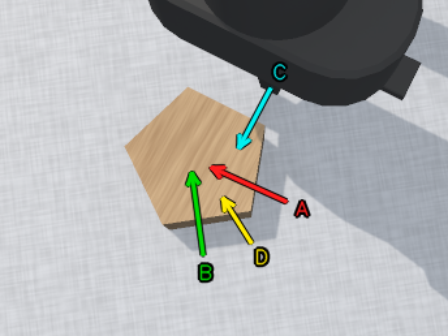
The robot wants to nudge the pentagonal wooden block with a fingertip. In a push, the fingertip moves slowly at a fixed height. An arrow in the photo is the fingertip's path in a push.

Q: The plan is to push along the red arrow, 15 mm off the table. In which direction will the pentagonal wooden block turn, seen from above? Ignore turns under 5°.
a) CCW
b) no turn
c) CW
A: b

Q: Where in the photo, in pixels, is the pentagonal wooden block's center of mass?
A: [200, 163]

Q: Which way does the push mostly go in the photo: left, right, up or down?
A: left

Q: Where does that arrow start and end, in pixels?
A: From [285, 201] to [212, 168]
